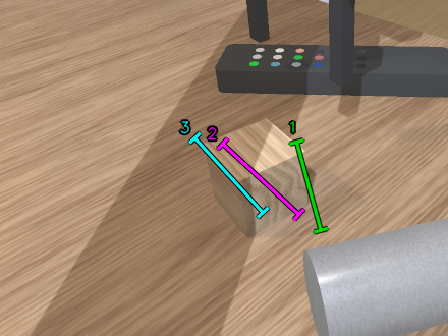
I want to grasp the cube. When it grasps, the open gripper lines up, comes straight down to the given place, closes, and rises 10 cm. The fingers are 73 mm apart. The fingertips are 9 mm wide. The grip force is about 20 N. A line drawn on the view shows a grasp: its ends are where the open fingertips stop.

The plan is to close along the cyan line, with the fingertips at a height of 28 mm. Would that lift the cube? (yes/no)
yes
